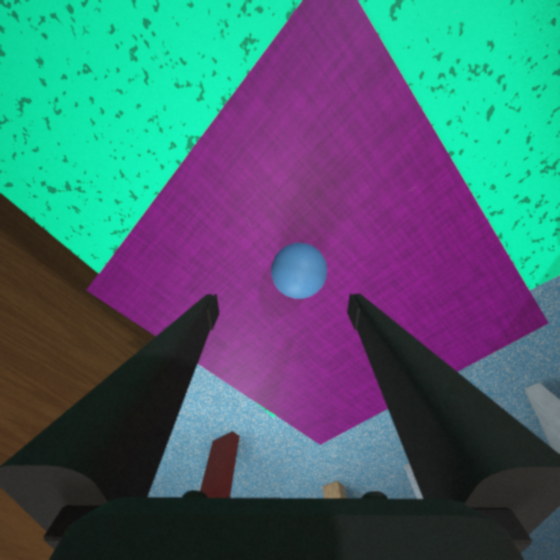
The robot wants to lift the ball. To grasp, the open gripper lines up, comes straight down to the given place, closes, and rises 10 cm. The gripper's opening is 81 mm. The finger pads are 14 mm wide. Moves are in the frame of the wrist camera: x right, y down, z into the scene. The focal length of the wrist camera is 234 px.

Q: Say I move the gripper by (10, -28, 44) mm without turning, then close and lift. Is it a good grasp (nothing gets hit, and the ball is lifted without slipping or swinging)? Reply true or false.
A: true
